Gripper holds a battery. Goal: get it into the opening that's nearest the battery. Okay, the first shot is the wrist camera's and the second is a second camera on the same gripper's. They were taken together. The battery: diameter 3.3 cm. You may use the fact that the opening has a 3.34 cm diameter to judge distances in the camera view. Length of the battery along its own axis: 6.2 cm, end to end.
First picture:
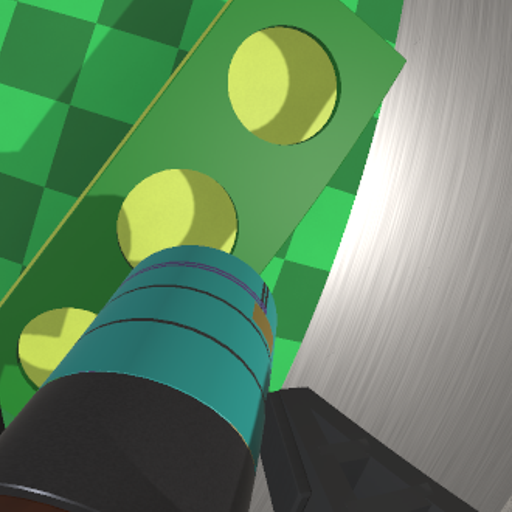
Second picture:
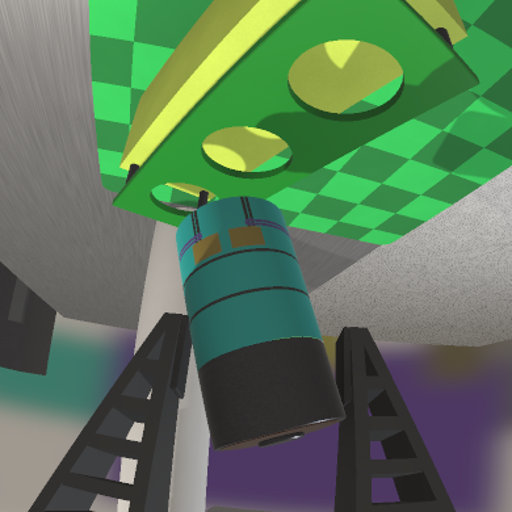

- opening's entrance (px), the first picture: (178, 230)
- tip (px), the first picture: (196, 317)
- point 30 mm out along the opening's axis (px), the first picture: (190, 259)
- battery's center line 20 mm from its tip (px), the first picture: (172, 375)
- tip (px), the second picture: (230, 230)
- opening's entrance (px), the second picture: (246, 155)
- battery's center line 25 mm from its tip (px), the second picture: (248, 306)
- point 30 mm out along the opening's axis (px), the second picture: (237, 230)
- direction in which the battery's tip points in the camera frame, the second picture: [-0.24, -0.83, 0.51]
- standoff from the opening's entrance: 35 mm
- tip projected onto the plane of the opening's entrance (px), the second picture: (242, 136)
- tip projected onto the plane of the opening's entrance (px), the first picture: (181, 269)

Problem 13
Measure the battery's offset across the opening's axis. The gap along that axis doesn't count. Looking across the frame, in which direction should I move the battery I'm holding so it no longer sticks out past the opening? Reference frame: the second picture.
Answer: To the right.

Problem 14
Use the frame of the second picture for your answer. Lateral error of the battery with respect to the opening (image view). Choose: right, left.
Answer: Left

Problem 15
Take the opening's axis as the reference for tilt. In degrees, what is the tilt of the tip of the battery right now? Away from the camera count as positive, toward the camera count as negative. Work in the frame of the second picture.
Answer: +12°

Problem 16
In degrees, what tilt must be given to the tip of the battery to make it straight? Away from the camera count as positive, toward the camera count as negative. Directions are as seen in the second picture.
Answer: -12°

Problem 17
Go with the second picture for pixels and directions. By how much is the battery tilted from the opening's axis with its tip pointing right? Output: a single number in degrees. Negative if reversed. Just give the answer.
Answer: -16

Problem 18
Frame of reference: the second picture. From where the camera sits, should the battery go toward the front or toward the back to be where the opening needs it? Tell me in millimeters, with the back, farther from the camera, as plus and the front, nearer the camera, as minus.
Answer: +11 mm

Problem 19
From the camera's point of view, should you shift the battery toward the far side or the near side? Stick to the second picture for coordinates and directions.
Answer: The far side

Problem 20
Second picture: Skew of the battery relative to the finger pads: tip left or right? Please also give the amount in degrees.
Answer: 18° left

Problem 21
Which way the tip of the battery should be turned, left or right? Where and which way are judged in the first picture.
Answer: It should be turned to the left.
